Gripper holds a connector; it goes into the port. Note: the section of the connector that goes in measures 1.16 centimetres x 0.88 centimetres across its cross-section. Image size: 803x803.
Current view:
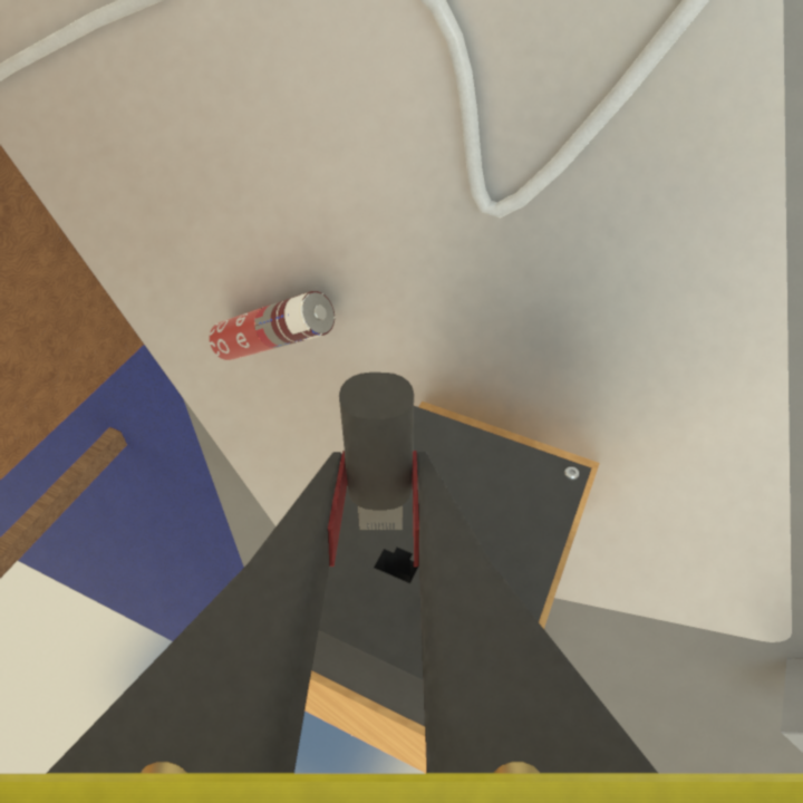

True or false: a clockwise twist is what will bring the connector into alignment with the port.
True
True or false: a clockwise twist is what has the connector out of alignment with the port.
False
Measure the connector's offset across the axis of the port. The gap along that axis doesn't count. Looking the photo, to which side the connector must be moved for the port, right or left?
Right
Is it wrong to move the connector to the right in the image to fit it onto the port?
No
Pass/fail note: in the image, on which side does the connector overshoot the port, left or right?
Left
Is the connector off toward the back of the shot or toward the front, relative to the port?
Toward the back
